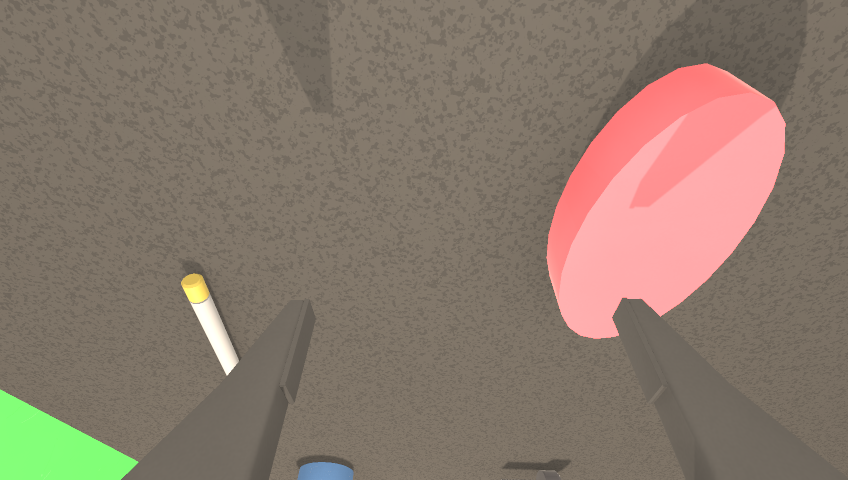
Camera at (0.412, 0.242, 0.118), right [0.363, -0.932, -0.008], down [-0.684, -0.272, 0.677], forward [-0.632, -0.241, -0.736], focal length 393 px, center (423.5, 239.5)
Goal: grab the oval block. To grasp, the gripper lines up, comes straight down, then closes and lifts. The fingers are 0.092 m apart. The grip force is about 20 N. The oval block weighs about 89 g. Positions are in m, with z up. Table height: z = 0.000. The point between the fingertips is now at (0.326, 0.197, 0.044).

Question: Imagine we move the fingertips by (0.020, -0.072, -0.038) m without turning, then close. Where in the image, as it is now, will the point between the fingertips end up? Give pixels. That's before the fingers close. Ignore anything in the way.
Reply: (650, 242)

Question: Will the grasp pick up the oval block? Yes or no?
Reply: Yes

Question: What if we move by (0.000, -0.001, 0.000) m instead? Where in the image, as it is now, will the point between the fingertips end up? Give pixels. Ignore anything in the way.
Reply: (466, 308)

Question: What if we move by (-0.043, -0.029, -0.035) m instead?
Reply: (475, 315)
